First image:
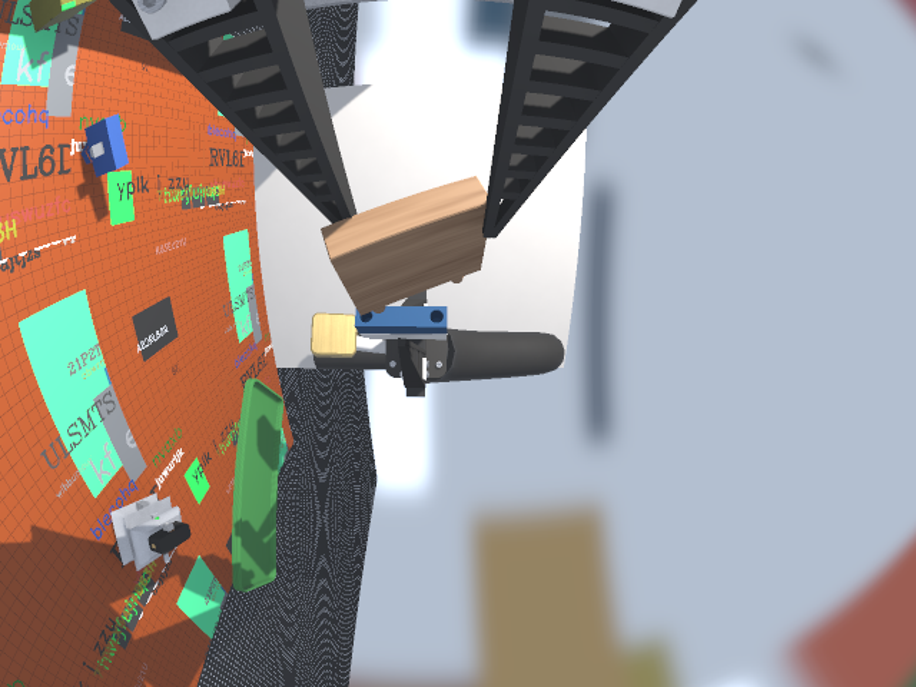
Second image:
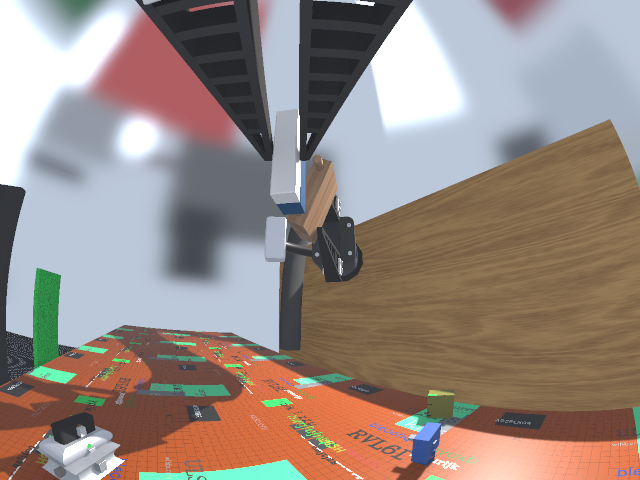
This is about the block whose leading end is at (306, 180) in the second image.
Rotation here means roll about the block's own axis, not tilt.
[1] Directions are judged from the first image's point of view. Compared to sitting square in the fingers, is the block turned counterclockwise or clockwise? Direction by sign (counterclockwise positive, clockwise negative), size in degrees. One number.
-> 23
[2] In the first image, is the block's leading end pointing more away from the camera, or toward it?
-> Away
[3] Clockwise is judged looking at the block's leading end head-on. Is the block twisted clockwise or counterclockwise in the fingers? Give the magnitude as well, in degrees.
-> Clockwise, 23°
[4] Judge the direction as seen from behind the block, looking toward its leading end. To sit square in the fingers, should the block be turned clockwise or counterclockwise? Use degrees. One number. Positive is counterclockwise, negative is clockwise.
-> -23
